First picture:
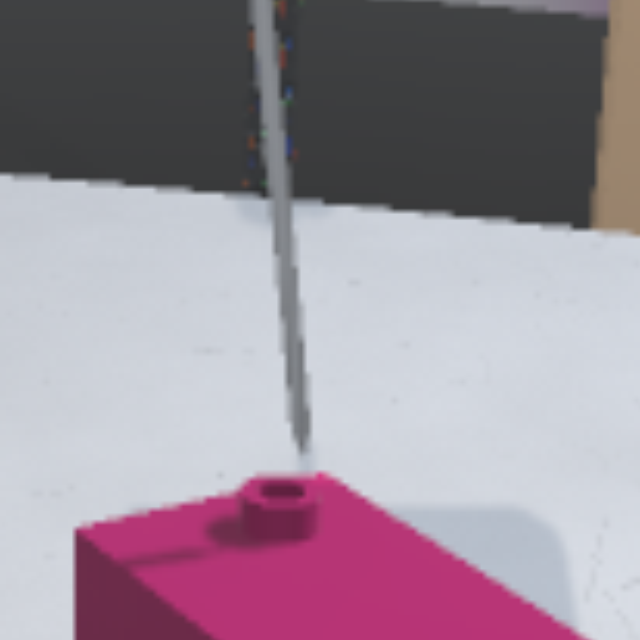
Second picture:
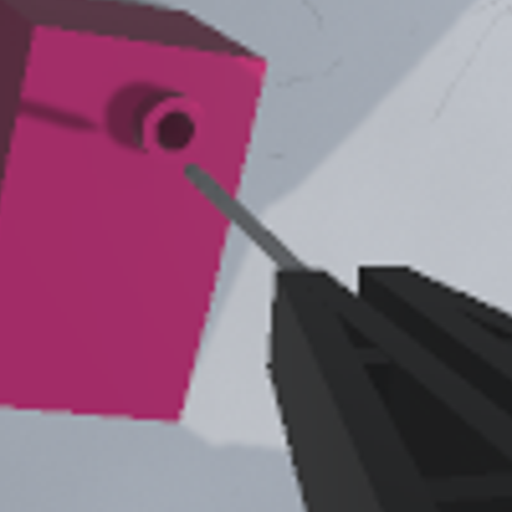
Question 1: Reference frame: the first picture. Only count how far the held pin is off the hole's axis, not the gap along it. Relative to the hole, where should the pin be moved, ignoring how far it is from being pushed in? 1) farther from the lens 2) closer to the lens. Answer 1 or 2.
1

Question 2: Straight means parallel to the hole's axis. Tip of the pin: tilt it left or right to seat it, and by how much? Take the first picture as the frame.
Left by 7°

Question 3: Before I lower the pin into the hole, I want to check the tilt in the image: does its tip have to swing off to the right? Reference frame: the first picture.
No

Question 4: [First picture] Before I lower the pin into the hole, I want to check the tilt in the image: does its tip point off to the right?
Yes

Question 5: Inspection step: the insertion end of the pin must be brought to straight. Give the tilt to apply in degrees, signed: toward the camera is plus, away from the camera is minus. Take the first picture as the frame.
2°

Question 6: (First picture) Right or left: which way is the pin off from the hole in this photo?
It's off to the right.
